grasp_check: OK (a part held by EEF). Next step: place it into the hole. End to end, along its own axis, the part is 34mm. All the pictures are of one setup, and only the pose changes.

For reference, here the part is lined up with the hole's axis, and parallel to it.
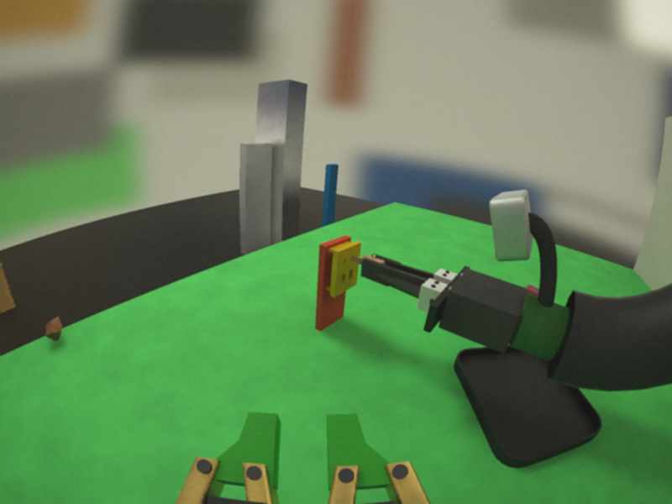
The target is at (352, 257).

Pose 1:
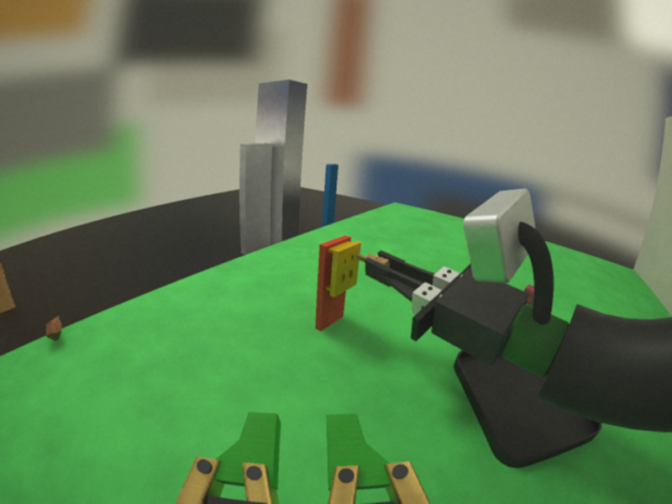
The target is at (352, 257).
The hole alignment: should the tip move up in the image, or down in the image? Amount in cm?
down, 0.29 cm

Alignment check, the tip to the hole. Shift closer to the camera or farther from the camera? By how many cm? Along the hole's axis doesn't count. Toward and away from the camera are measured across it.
closer, 0.67 cm
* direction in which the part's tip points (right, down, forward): [-0.80, -0.29, 0.53]

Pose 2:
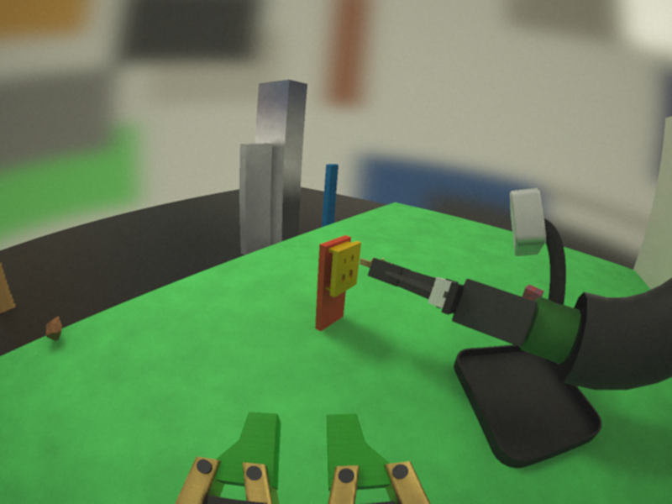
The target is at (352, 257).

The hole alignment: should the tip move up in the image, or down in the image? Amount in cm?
up, 0.01 cm

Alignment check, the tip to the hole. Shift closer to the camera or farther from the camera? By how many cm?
closer, 0.01 cm
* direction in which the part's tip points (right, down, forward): [-0.80, -0.28, 0.54]

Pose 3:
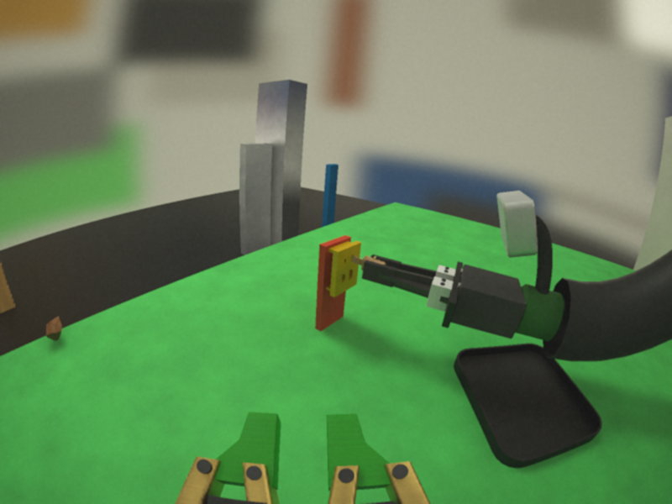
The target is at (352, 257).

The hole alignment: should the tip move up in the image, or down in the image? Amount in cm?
up, 0.04 cm

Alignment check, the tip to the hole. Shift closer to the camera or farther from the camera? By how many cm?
farther, 0.12 cm
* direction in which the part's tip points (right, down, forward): [-0.82, -0.33, 0.48]

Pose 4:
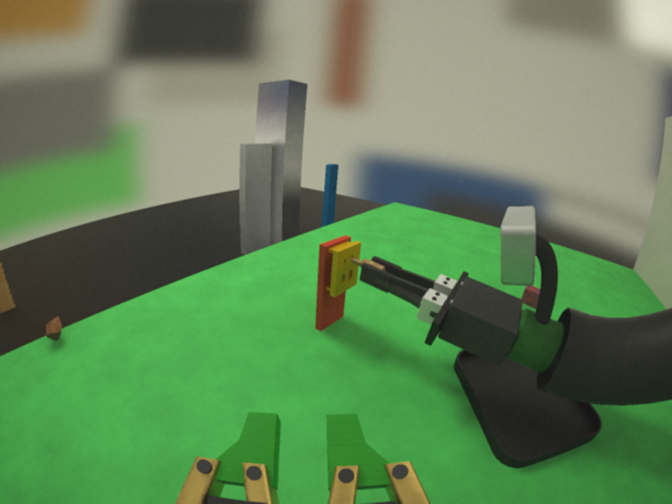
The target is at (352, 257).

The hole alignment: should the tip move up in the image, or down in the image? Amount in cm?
up, 0.20 cm

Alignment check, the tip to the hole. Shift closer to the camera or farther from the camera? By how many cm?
farther, 0.39 cm
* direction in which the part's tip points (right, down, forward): [-0.82, -0.35, 0.45]

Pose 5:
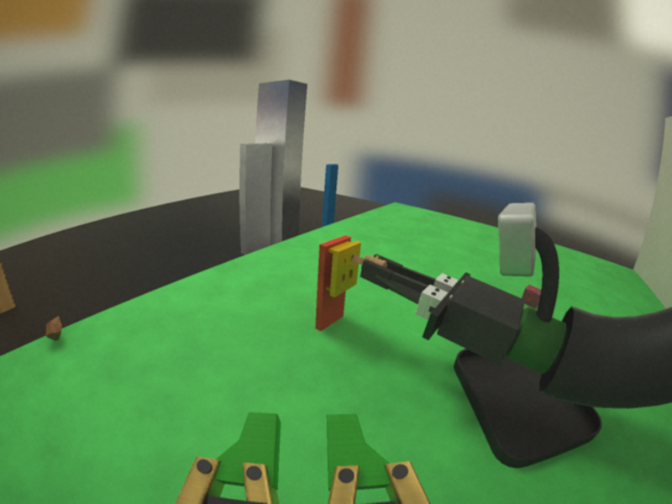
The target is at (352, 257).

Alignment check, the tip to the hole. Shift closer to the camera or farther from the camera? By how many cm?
farther, 0.14 cm
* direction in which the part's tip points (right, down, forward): [-0.80, -0.29, 0.53]

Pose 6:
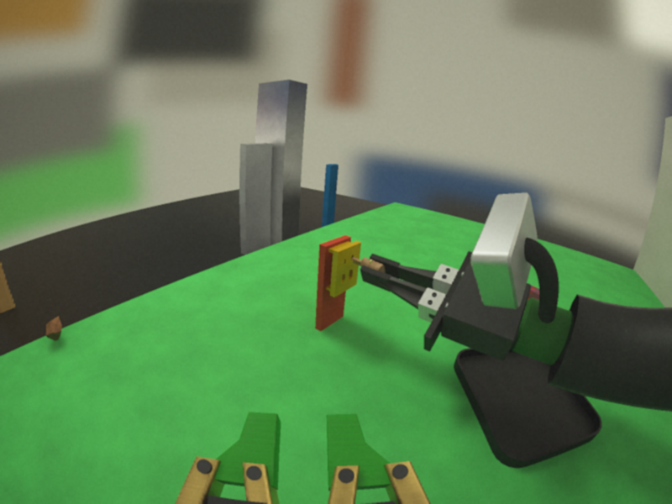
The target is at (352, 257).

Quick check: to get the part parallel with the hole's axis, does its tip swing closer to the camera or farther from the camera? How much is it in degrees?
closer, 5°

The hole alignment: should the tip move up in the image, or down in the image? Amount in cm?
up, 0.15 cm

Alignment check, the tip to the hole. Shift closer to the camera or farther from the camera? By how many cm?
farther, 0.17 cm
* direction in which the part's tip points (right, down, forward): [-0.74, -0.31, 0.60]

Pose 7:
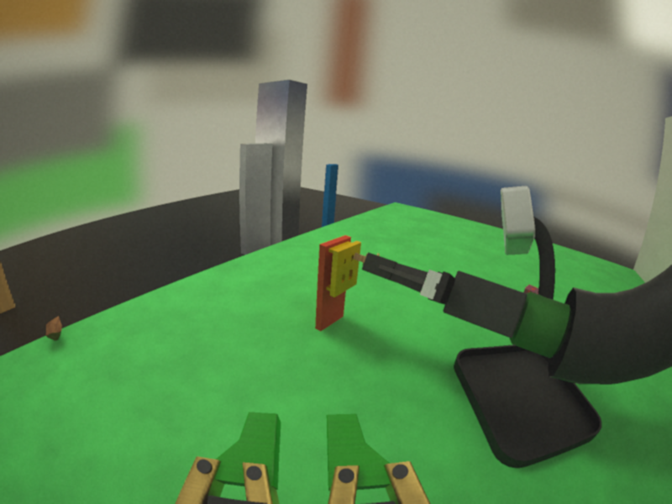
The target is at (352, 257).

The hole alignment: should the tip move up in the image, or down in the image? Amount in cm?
down, 0.23 cm

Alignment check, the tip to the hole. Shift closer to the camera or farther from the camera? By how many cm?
closer, 0.24 cm
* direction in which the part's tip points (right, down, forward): [-0.80, -0.29, 0.53]
